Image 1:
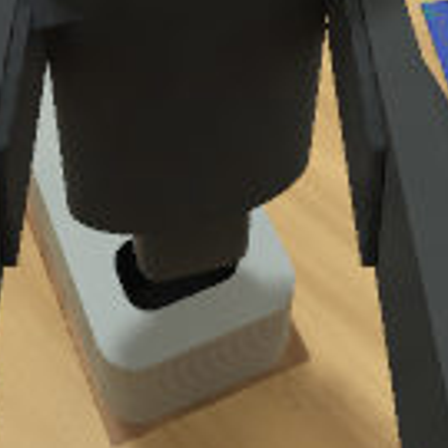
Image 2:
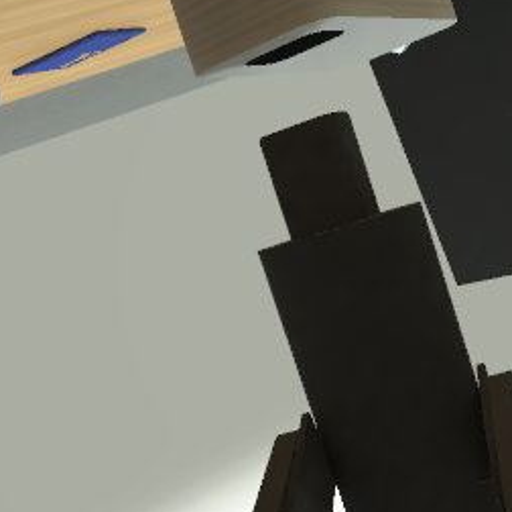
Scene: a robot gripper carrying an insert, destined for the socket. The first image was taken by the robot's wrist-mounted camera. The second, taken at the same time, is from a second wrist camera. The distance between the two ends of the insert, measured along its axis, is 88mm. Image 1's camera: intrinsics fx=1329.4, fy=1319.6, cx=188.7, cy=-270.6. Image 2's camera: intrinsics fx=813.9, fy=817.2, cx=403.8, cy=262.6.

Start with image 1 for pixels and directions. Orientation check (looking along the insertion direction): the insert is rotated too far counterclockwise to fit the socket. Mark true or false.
False

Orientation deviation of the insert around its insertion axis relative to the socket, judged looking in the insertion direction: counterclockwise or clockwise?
clockwise

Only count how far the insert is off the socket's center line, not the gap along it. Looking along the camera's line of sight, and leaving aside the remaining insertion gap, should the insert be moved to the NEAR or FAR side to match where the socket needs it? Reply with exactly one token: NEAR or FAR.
FAR

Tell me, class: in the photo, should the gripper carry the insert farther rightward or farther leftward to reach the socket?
It should carry it farther leftward.

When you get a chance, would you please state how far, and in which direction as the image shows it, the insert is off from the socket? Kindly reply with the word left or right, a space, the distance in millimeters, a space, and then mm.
right 2 mm

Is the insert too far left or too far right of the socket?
right

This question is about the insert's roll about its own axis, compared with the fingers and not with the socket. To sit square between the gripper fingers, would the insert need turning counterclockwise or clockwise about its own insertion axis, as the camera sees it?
Clockwise

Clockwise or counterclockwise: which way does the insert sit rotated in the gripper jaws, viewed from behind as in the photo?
Counterclockwise
